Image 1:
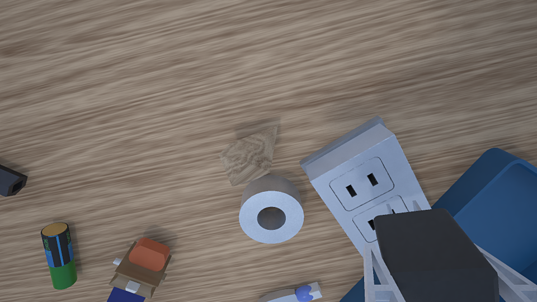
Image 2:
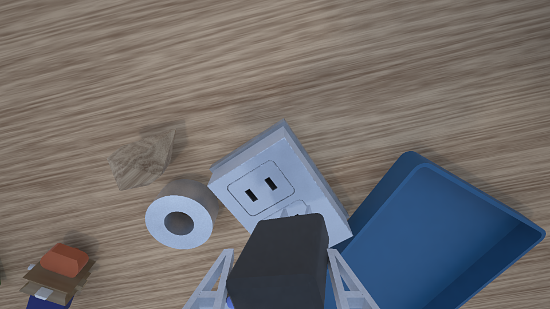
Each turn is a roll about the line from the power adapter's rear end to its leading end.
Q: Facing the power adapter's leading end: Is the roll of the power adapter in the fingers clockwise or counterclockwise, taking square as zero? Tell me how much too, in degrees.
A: Clockwise, 16°
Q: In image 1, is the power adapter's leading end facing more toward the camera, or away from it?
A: Away
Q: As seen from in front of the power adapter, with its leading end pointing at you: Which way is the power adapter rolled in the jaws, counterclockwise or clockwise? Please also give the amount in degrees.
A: Clockwise, 16°
